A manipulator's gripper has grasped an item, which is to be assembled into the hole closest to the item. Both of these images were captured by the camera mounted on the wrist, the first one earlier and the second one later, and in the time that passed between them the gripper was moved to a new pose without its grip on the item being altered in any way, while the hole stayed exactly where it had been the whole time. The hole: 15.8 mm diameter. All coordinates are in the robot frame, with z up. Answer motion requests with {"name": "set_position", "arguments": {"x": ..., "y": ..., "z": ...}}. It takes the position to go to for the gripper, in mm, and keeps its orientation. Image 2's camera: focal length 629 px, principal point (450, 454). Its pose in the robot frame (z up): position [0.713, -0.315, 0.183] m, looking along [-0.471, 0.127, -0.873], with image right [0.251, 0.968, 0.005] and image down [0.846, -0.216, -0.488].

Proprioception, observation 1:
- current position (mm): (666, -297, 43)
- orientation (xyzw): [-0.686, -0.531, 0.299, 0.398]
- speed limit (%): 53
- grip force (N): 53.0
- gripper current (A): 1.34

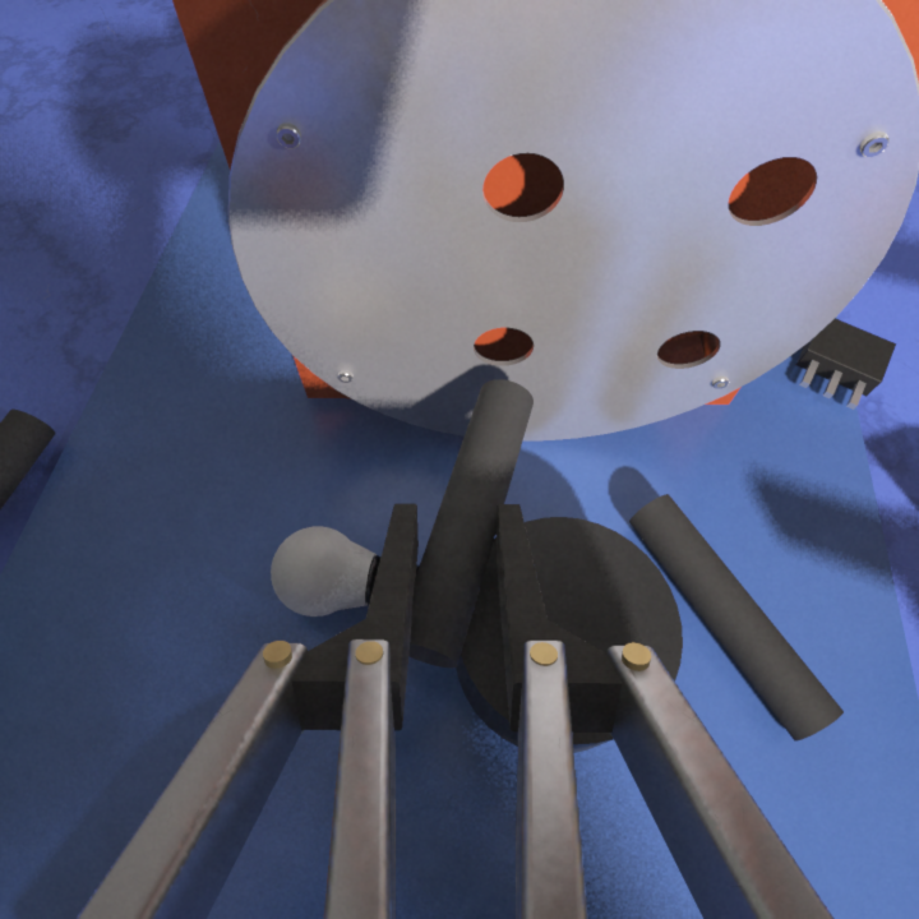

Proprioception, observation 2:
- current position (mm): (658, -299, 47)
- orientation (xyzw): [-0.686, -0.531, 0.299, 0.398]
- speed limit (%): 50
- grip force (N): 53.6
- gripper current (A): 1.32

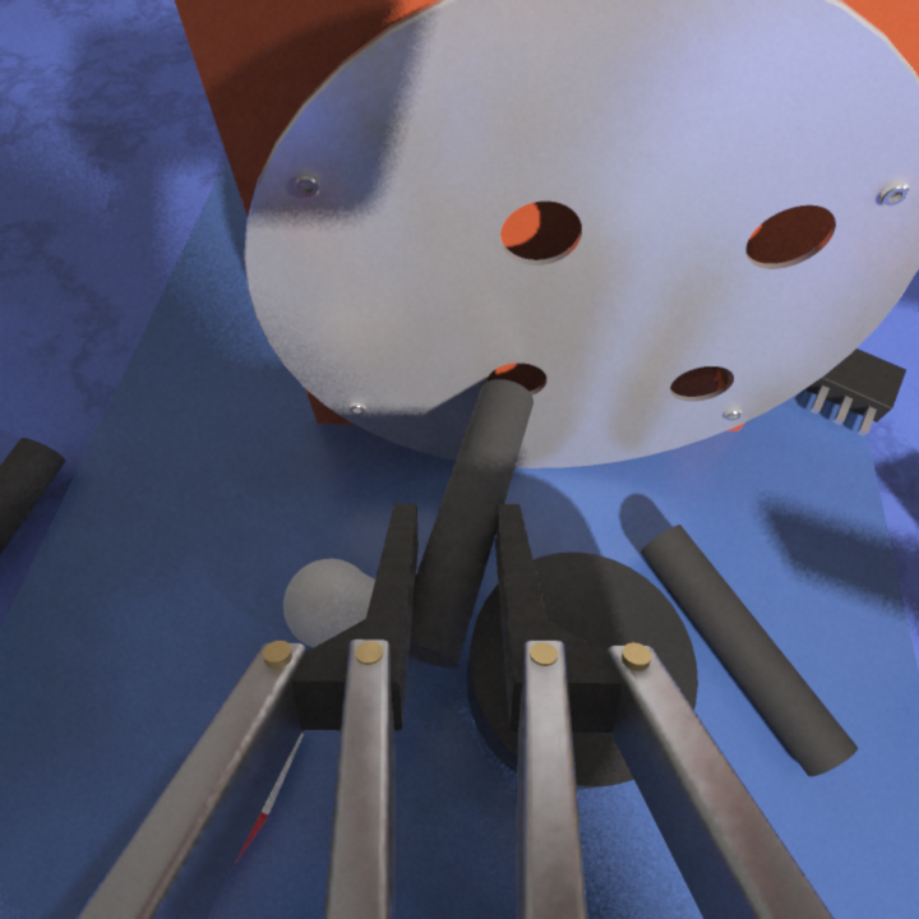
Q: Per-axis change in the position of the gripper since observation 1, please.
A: (-8, -2, 4)
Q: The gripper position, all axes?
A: (658, -299, 47)
